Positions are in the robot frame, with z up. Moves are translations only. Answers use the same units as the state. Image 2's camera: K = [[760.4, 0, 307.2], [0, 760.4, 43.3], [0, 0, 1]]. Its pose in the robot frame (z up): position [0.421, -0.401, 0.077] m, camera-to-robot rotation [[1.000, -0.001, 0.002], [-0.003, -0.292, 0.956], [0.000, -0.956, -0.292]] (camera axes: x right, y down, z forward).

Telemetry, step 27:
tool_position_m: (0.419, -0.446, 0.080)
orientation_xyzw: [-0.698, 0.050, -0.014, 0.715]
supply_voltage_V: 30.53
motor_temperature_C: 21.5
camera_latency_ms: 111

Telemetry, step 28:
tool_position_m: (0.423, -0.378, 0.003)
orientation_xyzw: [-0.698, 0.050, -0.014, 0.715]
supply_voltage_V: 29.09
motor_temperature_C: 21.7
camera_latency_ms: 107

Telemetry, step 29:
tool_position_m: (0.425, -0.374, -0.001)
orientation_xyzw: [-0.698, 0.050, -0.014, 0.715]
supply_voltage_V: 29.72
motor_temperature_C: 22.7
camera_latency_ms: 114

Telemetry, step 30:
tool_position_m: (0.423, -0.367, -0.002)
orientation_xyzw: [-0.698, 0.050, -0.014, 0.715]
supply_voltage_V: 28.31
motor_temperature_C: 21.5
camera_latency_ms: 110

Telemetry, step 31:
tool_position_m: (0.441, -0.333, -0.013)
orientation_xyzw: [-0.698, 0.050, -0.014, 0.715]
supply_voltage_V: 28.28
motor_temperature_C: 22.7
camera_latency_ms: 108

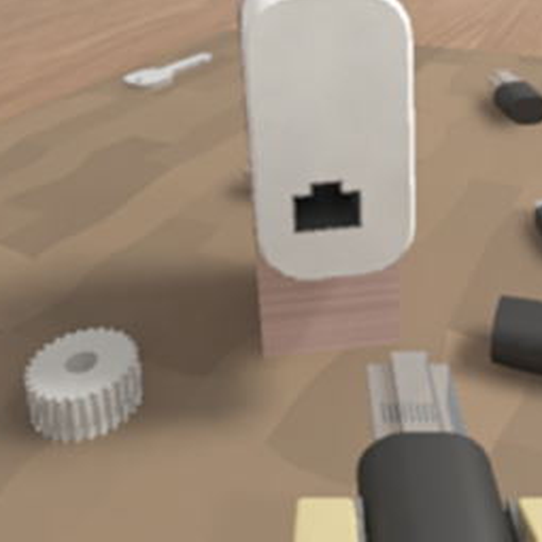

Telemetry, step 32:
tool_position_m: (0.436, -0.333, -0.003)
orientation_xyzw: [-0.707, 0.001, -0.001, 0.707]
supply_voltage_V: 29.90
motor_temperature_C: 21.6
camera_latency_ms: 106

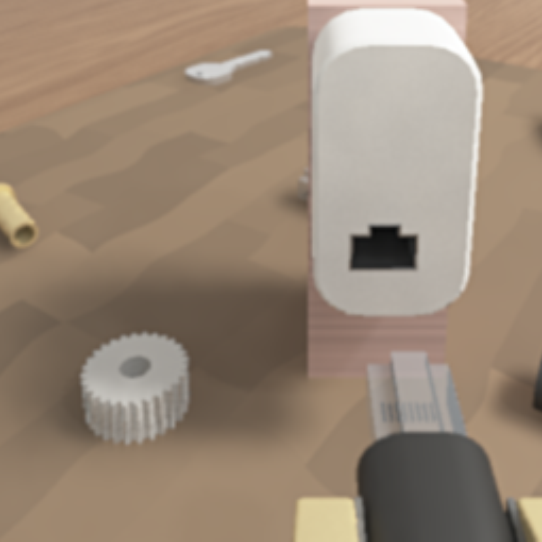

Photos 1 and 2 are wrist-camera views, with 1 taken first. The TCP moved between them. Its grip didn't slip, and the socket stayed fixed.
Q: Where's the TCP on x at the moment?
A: 0.436 m

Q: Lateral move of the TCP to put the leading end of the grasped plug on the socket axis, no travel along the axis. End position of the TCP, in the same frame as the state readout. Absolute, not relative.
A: (0.436, -0.333, -0.003)

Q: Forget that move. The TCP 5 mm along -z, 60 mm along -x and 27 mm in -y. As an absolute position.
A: (0.376, -0.360, -0.008)

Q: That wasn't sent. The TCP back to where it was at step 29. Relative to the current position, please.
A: (-0.011, -0.041, 0.002)
